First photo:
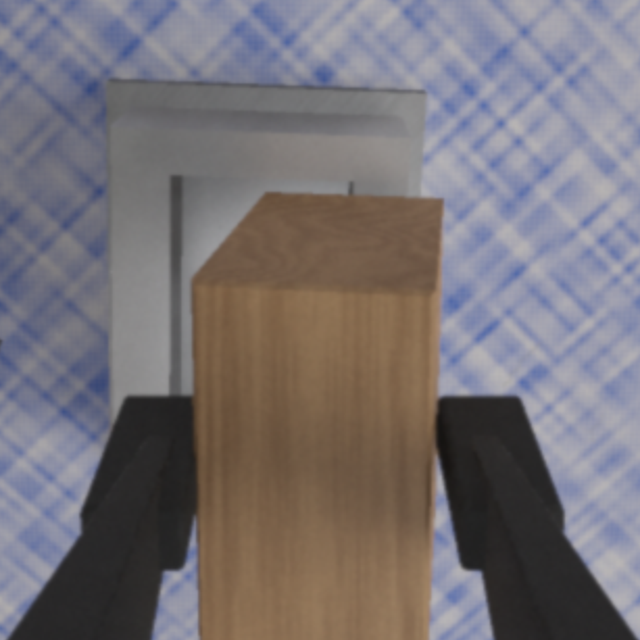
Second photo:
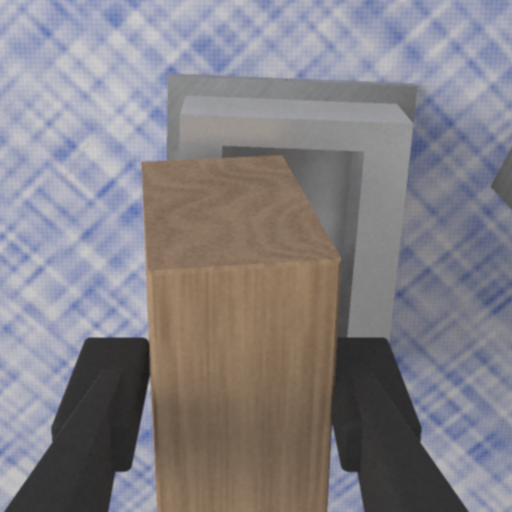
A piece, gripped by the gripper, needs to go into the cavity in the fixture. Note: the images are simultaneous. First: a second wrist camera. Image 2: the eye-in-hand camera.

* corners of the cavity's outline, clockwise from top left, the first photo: x=170, y=175, x=353, y=181, x=339, y=472, x=168, y=467
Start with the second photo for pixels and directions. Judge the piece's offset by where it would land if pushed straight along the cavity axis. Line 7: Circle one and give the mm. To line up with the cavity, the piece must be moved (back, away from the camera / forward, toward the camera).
Back, away from the camera, 0.9 mm
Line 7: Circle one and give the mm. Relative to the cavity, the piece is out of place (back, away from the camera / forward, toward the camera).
Forward, toward the camera, 0.9 mm
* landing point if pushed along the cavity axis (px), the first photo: x=351, y=333
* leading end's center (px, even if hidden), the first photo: x=352, y=346
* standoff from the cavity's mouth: 4.5 mm
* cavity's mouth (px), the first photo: x=258, y=329
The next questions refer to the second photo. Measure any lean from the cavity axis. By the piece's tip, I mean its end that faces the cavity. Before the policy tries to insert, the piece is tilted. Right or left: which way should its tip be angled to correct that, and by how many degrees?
Right, 8 degrees
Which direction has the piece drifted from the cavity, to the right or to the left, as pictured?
It has drifted to the left.
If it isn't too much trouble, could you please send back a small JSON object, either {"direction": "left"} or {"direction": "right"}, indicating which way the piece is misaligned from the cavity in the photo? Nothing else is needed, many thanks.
{"direction": "left"}
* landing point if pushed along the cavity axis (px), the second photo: x=213, y=260
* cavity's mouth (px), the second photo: x=285, y=263
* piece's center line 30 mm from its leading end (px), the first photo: x=322, y=451
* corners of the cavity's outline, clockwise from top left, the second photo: x=222, y=145, x=364, y=151, x=344, y=371, x=214, y=366
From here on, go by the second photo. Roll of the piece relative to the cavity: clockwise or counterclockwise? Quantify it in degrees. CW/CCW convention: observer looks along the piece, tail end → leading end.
counterclockwise, 2°
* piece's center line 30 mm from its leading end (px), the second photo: x=236, y=373
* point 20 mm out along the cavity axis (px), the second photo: x=292, y=318
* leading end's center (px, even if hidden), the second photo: x=213, y=271
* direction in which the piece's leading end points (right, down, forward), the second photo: [-0.14, -0.33, 0.93]
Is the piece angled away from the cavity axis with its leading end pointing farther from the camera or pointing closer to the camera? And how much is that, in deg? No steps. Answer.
closer, 3°
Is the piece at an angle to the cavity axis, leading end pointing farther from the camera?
no
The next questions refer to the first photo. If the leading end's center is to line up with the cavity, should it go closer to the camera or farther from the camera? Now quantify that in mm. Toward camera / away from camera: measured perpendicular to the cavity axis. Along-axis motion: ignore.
closer, 0.3 mm
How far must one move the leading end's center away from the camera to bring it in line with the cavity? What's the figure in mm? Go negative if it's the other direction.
-0.3
